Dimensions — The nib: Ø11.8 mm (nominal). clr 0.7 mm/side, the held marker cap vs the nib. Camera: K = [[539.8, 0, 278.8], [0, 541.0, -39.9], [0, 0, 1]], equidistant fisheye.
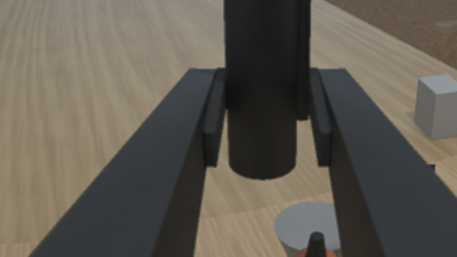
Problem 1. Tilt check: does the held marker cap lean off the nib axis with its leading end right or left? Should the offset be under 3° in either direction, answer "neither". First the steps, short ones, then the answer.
Leading end at [262, 162]
30 mm back along its center line: [261, 40]
If it were straight, that would be at [261, 40]
The difference has a component of 0.4 px left
At about 4.75 px/mm, that's 0.4 / 4.75 = 0.1 mm
Its back end leans asin(0.1 / 30) = 0° that way
So: neither
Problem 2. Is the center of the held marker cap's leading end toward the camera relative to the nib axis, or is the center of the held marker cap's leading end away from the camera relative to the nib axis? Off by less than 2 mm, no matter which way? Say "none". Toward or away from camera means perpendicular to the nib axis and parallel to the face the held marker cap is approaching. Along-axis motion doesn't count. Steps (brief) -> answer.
Leading end at [262, 162], nib at [317, 235]
Gap along the axis ≈ 22.6 mm
Pushed straight on, it lands at [263, 237]
Its miss has a component of 2.1 px toward the camera
Scale that way ≈ 2.47 px/mm
Offset = 2.1 / 2.47 = 0.9 mm
So: none
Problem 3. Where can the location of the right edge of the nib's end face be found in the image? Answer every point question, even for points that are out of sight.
[324, 235]
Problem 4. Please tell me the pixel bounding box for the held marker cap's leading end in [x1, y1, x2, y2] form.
[228, 146, 296, 181]
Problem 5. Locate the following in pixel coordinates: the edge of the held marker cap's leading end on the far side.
[264, 146]
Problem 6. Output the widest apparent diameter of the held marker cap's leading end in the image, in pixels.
68 px
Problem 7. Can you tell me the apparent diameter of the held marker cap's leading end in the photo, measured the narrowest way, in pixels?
35 px
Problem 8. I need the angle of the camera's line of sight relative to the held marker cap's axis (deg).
58°
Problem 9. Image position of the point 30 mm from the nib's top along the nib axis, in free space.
[321, 134]
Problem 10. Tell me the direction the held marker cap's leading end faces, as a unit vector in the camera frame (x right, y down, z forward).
[0.00, 0.98, 0.18]
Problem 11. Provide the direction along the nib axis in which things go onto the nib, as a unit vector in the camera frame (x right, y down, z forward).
[-0.01, 0.98, 0.18]
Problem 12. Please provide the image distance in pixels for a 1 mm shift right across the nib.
4.0
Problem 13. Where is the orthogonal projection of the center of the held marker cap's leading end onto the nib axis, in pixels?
[320, 161]
